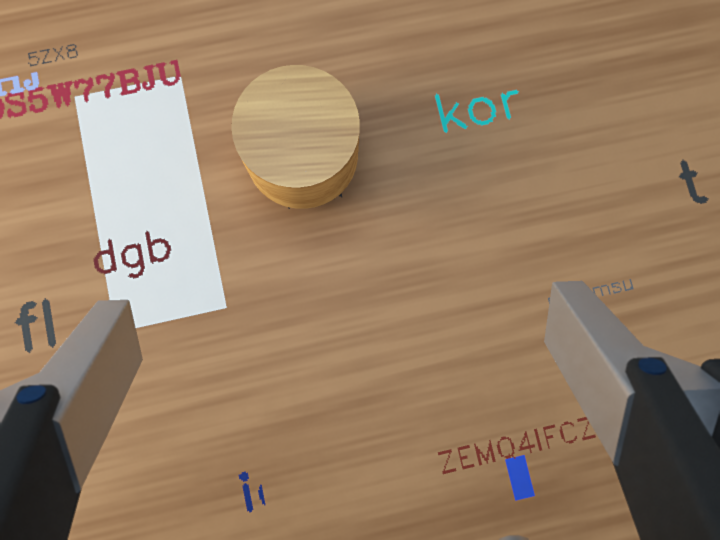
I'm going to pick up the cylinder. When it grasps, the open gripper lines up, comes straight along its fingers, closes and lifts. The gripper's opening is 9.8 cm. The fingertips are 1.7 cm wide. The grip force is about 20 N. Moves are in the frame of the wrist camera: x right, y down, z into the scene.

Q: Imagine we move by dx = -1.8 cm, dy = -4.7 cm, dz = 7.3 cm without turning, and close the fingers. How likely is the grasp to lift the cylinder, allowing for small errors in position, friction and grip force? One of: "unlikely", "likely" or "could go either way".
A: could go either way
